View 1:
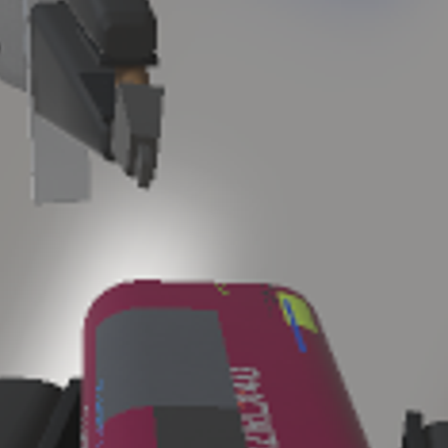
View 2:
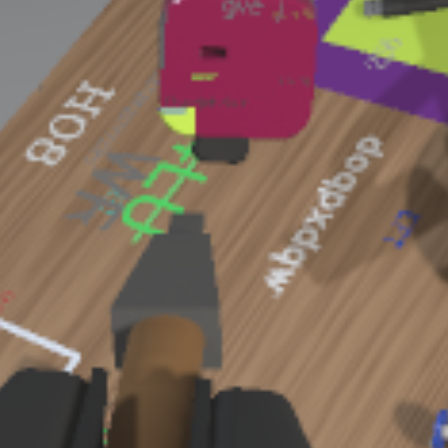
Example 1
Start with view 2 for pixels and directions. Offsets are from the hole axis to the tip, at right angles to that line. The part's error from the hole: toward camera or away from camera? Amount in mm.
Toward camera, 0.6 mm.
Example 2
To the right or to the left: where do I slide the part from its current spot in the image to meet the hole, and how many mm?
To the right, 1.2 mm
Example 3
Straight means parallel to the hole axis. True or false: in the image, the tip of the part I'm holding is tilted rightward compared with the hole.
True
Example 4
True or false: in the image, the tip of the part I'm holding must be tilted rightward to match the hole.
False
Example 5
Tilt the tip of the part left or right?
Left
